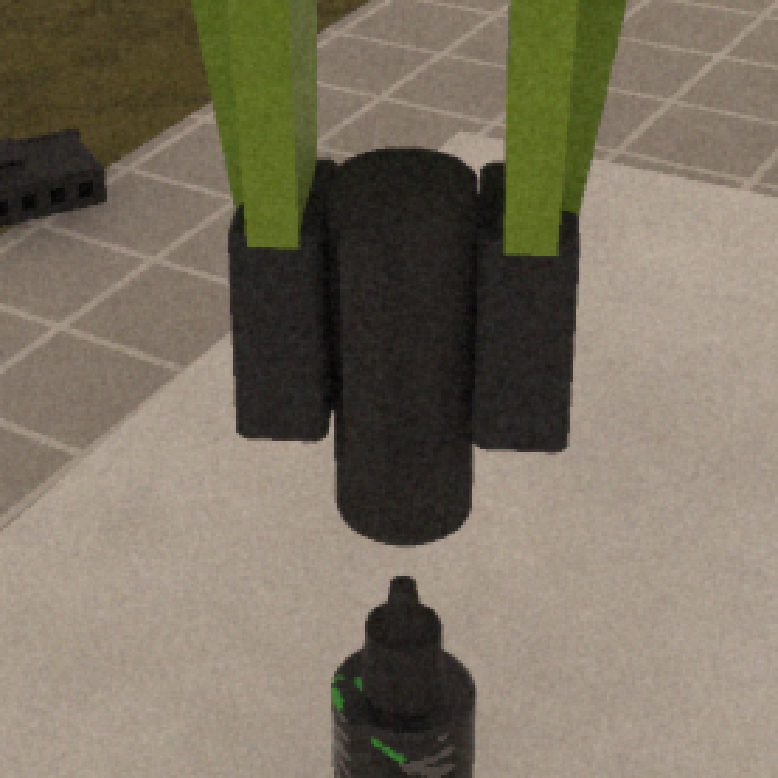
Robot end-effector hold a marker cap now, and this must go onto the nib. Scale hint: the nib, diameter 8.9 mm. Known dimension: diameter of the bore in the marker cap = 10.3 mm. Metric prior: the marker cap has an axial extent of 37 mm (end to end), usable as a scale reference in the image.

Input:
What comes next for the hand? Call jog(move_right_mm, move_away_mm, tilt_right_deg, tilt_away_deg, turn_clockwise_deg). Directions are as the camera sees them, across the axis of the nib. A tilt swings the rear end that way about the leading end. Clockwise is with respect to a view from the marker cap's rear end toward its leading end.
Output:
jog(0.0, -0.5, 0, 3, 0)
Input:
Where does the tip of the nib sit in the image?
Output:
[403, 583]
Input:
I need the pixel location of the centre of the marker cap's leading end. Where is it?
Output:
[403, 502]
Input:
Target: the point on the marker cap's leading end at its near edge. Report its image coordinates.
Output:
[403, 548]
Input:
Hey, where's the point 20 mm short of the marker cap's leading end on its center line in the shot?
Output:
[403, 341]
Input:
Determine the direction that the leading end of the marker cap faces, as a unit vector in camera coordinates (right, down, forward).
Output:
[0.07, 0.84, 0.53]
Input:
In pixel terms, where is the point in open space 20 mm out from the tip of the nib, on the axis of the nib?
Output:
[403, 424]
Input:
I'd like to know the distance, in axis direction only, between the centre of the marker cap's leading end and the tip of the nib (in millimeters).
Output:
10.1 mm
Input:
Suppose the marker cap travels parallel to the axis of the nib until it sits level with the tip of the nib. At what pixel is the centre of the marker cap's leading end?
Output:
[403, 580]
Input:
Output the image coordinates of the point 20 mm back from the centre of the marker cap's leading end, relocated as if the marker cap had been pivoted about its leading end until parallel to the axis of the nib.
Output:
[404, 334]
